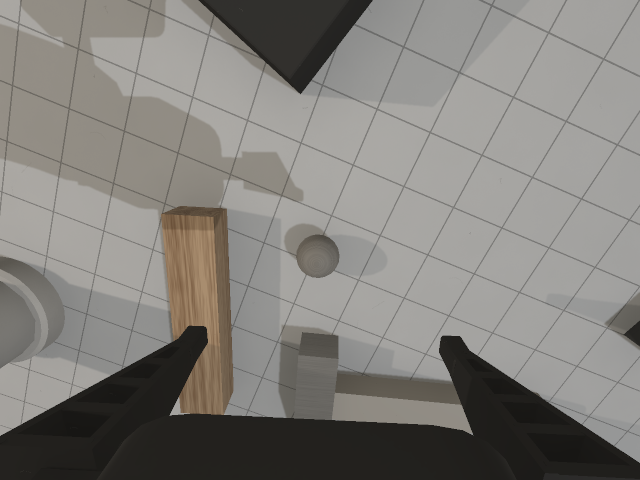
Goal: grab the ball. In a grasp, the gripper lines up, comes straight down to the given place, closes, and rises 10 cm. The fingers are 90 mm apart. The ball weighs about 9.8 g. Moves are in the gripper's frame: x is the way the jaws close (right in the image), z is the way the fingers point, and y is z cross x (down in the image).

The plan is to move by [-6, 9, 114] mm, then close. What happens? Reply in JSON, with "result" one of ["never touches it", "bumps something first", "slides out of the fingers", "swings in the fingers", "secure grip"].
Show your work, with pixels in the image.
Open fingertips: [258, 256] and [380, 260]
Their height above the table: 14 mm
Way in: clear.
The fingers overlap it by 17 mm from their tips.
Width at the pads: 31 mm
Once gripped, the pads press on it head-on.
Weight: about 9.8 g
Center of mass: [317, 256], 2 mm horizontally from the middle of where it's gripped
The pads can hold that.
Answer: {"result": "secure grip"}

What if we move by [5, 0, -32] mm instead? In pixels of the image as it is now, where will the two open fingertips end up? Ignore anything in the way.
[185, 396] and [492, 410]

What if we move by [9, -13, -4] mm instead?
[225, 310] and [473, 319]

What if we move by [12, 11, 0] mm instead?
[239, 359] and [466, 369]

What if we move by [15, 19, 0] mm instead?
[248, 377] and [471, 386]

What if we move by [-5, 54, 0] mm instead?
[206, 440] and [411, 450]

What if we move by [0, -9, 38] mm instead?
[234, 275] and [417, 281]
